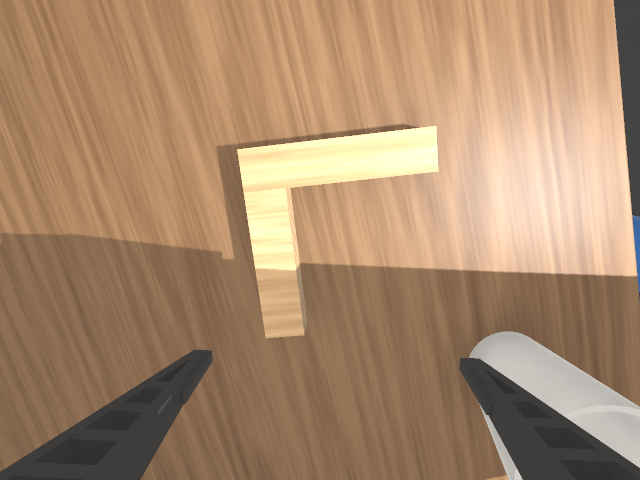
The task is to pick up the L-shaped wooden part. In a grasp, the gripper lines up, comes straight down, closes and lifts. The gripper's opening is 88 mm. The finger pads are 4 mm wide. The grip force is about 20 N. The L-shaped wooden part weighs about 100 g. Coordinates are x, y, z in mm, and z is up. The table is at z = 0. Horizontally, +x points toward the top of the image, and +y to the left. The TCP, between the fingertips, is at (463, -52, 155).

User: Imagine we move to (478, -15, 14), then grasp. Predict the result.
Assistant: It's held firmly, and lifts cleanly.

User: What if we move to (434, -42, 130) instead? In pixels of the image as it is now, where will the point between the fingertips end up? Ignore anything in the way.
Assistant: (309, 390)

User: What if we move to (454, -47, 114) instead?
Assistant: (323, 333)

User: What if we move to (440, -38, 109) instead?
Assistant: (305, 353)

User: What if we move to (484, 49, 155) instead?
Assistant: (52, 299)

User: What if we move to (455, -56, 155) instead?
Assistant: (344, 382)

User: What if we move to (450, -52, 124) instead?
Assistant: (334, 351)

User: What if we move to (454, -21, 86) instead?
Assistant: (278, 309)

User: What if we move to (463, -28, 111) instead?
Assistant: (284, 312)
